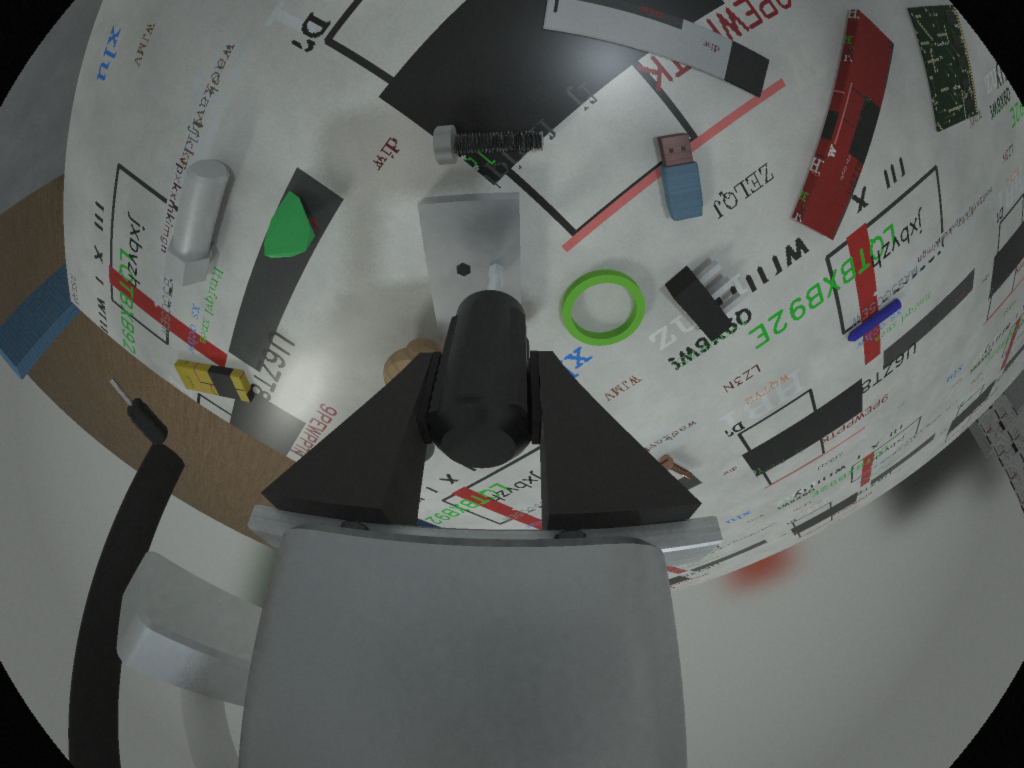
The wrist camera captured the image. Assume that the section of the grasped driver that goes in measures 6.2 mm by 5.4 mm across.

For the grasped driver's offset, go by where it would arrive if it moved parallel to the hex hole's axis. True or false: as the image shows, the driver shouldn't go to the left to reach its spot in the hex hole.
False
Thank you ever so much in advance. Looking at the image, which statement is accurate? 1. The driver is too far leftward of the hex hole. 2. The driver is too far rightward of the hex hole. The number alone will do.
2
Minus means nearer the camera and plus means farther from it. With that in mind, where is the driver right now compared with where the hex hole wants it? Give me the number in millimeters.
-3.2 mm
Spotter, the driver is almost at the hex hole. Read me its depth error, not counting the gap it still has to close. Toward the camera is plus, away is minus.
+3.2 mm
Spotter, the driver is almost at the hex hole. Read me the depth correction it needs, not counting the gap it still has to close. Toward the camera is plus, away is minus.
-3.2 mm
